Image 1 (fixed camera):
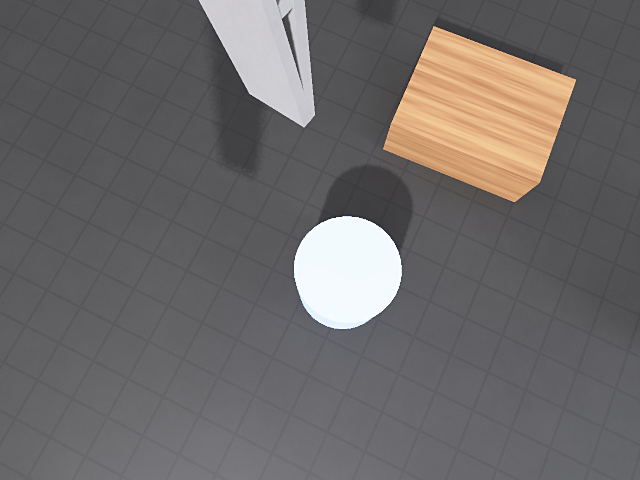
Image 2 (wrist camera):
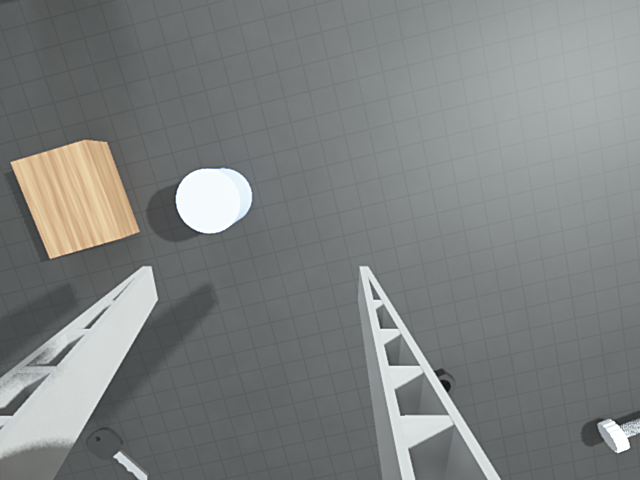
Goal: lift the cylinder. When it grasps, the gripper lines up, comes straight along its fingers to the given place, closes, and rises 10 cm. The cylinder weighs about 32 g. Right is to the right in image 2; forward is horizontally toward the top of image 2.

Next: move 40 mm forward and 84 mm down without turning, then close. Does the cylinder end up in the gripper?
No

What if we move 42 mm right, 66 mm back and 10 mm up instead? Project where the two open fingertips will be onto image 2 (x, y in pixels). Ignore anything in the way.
(265, 453) and (466, 452)

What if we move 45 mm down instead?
(190, 258) and (350, 258)
